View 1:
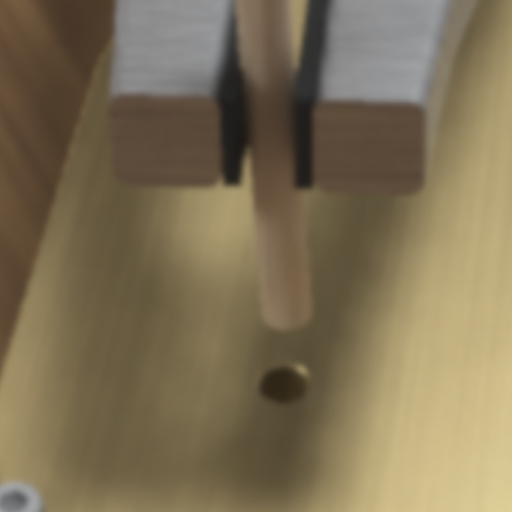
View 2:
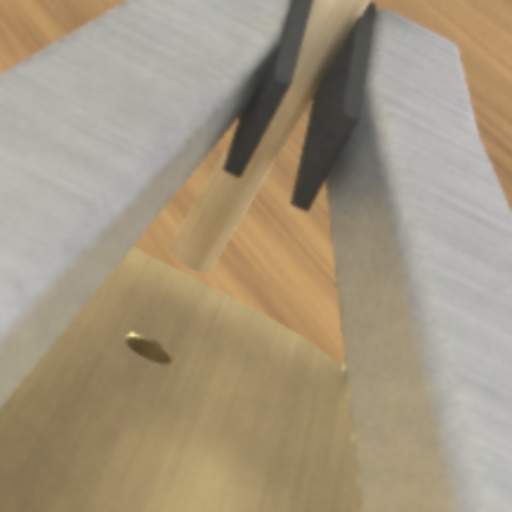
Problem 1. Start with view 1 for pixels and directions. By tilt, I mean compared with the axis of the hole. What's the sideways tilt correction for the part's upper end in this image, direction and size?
Right, 2.0°

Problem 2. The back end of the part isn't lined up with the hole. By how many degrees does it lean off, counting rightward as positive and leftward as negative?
-2.0°

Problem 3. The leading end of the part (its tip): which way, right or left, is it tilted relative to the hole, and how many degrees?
Right, 2.0°

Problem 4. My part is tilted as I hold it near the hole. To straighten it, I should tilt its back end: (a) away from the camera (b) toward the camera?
b

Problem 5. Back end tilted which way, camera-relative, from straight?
Away from the camera.

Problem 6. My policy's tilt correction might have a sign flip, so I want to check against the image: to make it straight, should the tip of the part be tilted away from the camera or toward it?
The tip should be tilted away from the camera.
